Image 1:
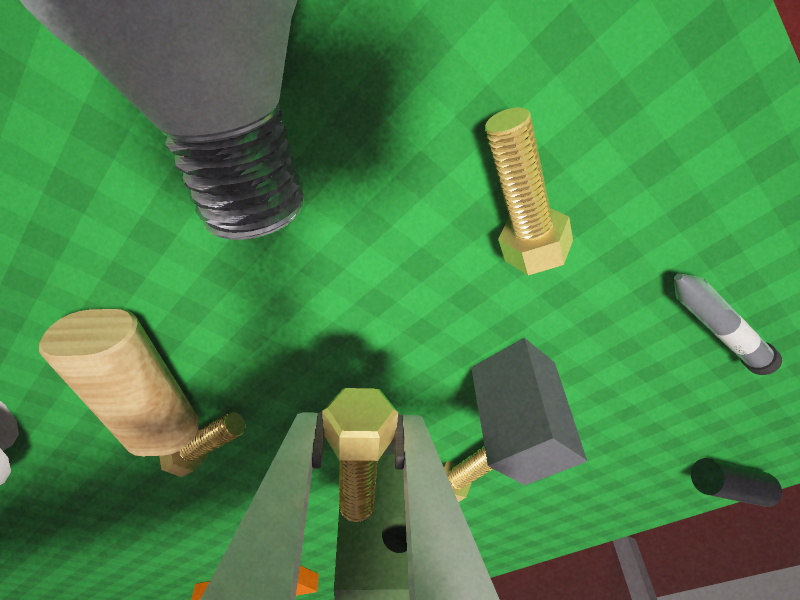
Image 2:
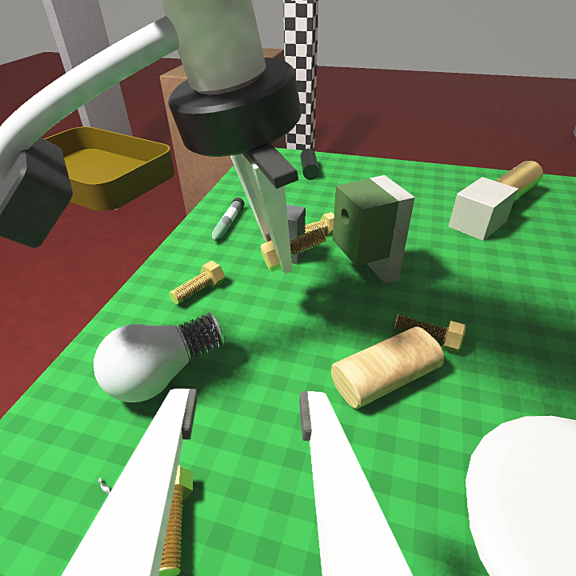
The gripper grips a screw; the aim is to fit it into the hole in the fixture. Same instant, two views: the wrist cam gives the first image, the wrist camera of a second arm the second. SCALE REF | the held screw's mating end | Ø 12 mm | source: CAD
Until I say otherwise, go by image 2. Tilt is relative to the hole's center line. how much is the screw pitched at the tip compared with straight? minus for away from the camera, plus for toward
+7°
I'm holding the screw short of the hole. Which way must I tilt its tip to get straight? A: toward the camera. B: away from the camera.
B
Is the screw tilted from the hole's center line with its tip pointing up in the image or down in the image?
Up
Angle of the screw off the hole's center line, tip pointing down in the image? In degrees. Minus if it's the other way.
-9
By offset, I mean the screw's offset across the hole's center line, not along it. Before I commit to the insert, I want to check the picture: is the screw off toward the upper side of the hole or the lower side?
It's off toward the lower side in the picture.
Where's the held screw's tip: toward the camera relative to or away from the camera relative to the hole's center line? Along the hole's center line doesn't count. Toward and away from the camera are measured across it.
Toward
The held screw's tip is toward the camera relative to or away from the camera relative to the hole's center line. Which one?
Toward
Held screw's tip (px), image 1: [356, 506]
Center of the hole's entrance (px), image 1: [399, 534]
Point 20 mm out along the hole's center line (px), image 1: [403, 514]
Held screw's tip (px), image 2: [323, 234]
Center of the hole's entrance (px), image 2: [344, 216]
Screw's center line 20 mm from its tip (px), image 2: [298, 244]
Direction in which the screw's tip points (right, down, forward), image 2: [0.91, -0.40, 0.15]
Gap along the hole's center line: 27.1 mm
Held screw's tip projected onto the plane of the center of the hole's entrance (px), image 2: [355, 226]
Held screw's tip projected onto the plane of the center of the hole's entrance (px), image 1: [356, 535]
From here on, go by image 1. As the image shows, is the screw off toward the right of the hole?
No
